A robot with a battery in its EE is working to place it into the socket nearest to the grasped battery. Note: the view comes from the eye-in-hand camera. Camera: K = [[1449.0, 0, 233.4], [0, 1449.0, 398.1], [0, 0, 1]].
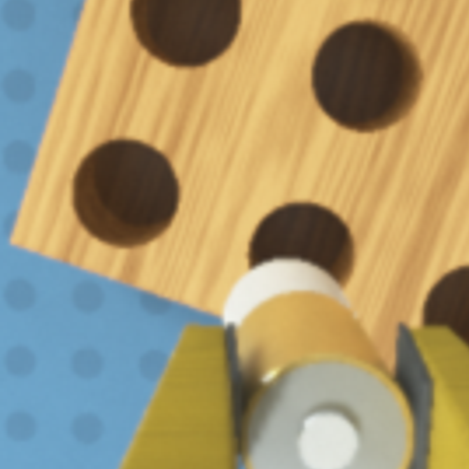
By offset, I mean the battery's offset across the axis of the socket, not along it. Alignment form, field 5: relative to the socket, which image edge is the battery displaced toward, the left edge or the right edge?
Left edge
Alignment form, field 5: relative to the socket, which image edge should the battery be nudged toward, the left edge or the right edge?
Right edge
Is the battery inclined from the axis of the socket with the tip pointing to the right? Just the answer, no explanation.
no
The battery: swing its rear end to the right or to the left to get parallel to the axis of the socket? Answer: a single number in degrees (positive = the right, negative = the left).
-3
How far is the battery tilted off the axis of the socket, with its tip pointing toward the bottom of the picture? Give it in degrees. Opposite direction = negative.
-1
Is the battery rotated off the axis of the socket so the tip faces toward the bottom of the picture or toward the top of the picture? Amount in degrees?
1 degree up
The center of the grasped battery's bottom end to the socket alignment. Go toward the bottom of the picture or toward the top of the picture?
up
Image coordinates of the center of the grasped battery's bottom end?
[286, 322]
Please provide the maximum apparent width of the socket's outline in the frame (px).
109
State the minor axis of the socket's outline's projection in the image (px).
107
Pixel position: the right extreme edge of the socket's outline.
[356, 255]
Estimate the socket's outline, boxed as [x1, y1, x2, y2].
[247, 201, 356, 309]
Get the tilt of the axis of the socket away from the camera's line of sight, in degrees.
8
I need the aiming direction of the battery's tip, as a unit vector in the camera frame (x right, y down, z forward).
[-0.03, -0.25, 0.97]
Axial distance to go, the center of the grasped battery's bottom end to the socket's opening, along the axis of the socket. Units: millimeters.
Unclear when looking along the axis: about 49 to 81 mm. A side view would settle it.
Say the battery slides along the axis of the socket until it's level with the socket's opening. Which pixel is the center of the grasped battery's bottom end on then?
[282, 262]
